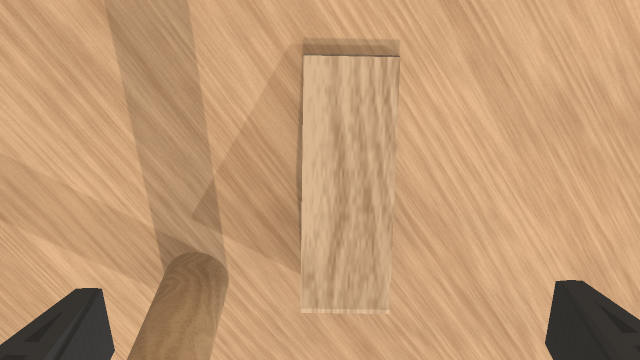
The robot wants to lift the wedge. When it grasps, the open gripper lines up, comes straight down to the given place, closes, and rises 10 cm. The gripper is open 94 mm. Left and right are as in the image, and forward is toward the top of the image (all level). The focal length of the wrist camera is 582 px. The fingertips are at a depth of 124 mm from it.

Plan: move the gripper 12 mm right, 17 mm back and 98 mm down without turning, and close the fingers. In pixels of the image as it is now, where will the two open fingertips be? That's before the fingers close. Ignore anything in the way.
(233, 193) and (481, 189)

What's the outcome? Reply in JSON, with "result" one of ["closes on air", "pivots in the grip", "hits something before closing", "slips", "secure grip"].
{"result": "secure grip"}
